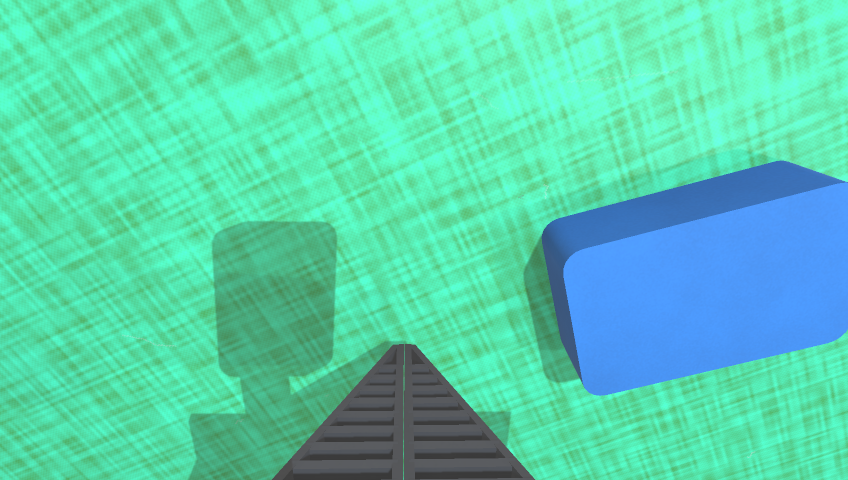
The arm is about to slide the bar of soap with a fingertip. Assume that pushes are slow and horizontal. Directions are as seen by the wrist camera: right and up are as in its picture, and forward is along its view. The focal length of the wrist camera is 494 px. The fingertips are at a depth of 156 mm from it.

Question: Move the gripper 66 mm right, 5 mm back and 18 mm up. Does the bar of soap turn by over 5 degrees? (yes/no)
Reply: no

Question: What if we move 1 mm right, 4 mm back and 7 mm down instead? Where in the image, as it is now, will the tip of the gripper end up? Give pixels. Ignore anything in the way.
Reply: (407, 379)

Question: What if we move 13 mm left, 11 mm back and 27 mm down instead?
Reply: (358, 455)
